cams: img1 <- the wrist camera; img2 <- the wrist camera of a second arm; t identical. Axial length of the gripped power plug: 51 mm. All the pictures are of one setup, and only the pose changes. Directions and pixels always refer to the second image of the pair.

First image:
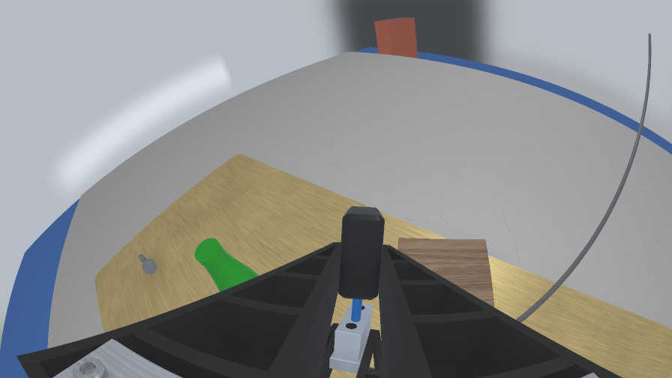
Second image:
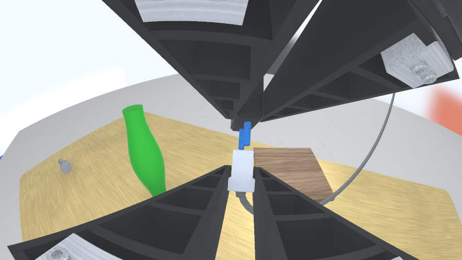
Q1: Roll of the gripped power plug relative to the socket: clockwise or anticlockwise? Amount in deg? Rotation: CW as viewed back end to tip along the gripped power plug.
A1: Anticlockwise, 10°
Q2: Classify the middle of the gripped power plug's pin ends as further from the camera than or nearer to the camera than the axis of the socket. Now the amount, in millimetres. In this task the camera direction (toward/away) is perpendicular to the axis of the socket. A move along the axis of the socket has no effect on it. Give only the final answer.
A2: Further, 0.2 mm
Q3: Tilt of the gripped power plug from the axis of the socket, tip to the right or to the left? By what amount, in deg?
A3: 0°
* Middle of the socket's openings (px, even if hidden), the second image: (243, 152)

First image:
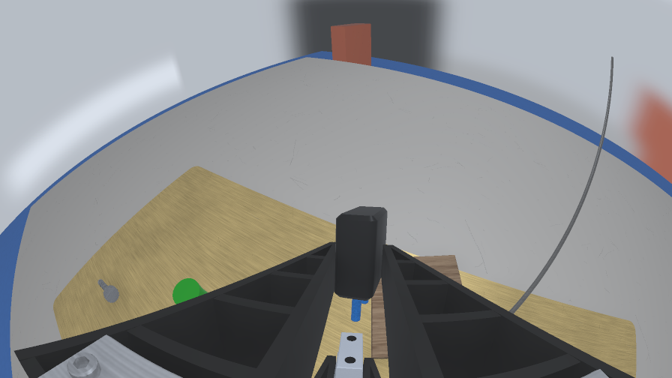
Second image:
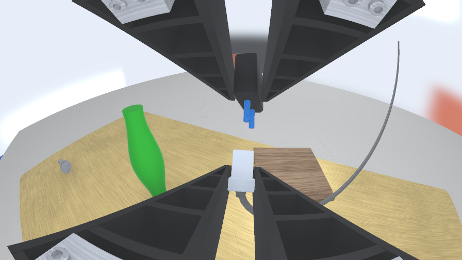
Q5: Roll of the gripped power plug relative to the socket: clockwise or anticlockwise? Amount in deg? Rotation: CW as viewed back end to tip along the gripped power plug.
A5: Clockwise, 13°
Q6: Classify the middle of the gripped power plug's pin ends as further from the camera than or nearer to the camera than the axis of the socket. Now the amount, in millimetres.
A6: Further, 6.0 mm
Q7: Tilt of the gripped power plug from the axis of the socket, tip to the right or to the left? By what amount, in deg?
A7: Right, 1°
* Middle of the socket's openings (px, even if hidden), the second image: (243, 152)
